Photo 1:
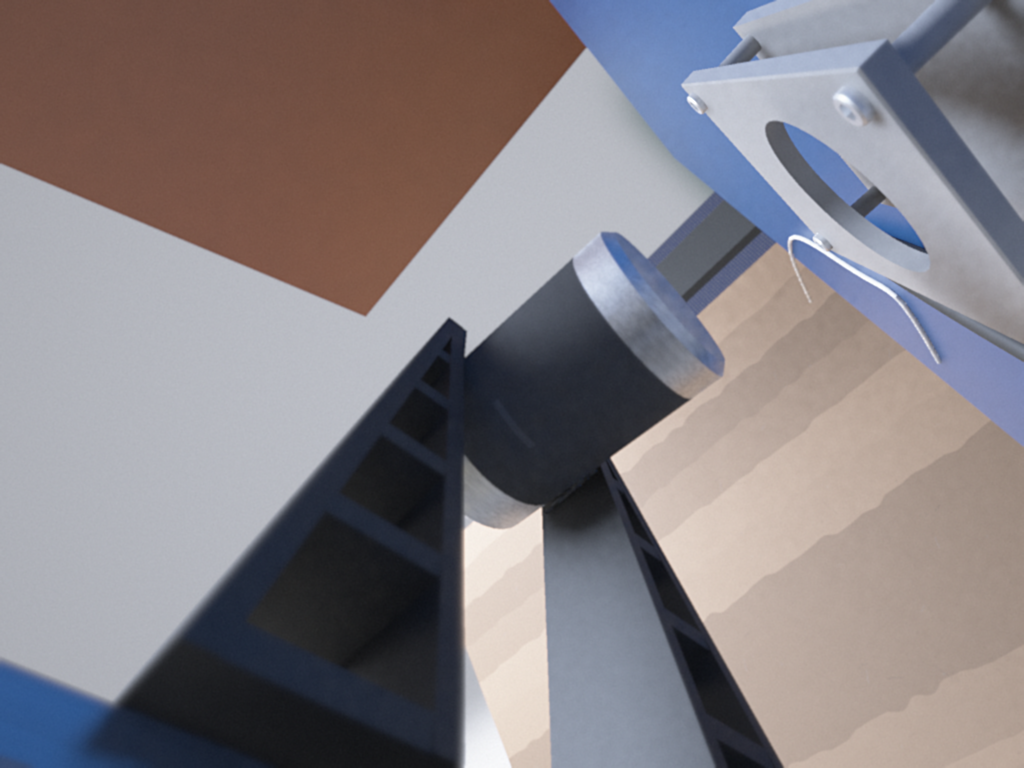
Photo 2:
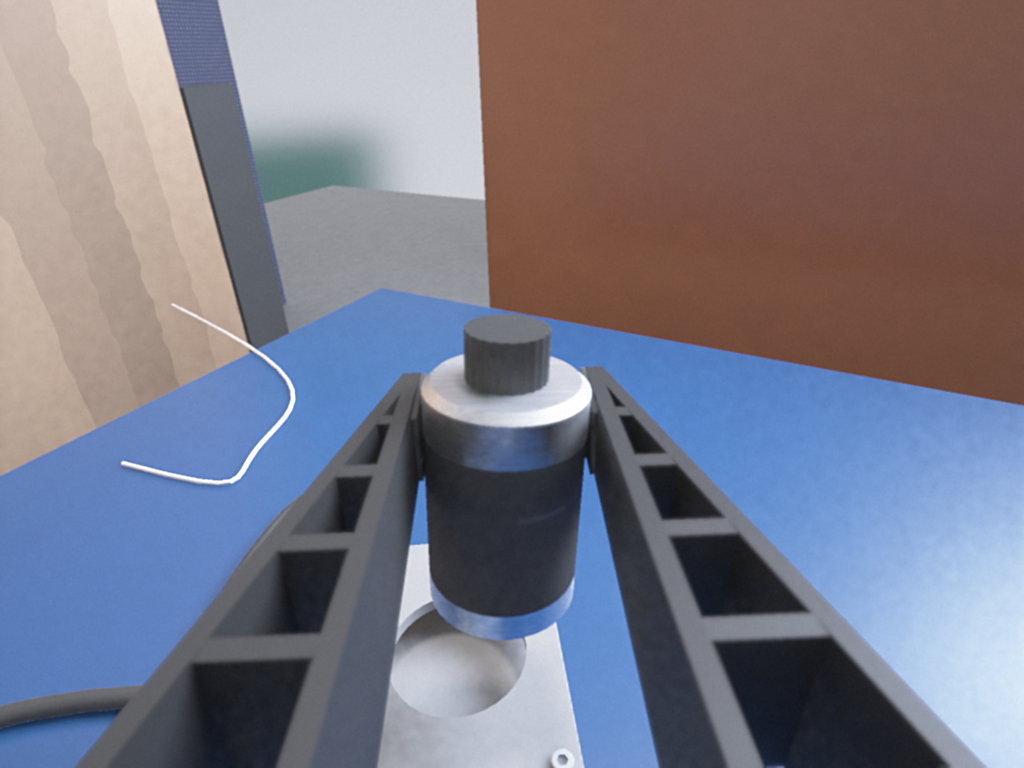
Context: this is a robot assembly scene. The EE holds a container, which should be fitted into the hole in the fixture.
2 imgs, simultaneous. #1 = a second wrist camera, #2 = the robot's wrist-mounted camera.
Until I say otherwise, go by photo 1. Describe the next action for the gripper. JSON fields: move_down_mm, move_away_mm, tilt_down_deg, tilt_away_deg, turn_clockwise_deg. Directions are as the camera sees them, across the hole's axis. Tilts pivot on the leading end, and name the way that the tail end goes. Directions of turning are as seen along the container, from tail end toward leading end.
{"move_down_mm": 9.2, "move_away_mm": 14.9, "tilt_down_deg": 5, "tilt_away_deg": -3, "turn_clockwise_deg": 0}
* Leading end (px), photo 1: (670, 296)
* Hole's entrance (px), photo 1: (842, 197)
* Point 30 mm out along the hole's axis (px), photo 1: (727, 301)
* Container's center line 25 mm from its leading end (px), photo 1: (579, 370)
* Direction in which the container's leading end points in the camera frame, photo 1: [0.70, -0.60, -0.38]
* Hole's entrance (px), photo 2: (457, 649)
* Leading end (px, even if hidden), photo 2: (501, 587)
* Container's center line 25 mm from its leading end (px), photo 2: (503, 512)
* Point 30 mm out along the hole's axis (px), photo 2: (450, 582)
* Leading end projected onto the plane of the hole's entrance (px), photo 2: (505, 673)
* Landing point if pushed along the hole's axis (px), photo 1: (822, 151)
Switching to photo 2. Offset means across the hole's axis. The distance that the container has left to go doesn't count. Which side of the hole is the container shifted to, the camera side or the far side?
The camera side, 10 mm.
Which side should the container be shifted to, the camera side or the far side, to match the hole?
The far side, 10 mm.
